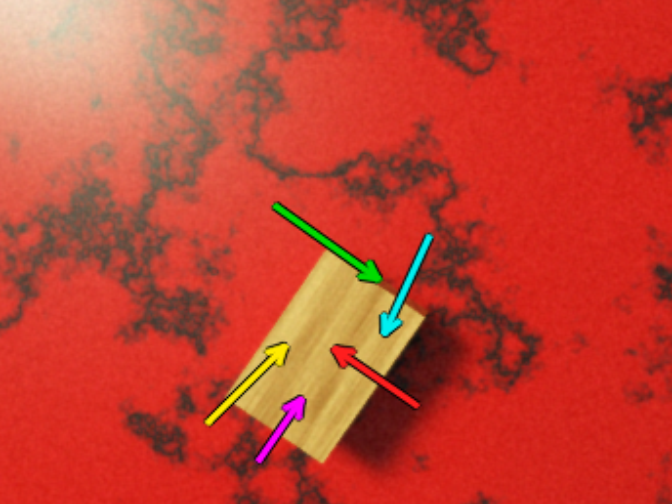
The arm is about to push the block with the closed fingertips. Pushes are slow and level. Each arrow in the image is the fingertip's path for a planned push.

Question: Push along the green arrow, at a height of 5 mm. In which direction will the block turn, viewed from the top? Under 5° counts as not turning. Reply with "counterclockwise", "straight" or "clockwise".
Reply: clockwise

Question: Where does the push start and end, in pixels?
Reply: From (275, 206) to (377, 278)
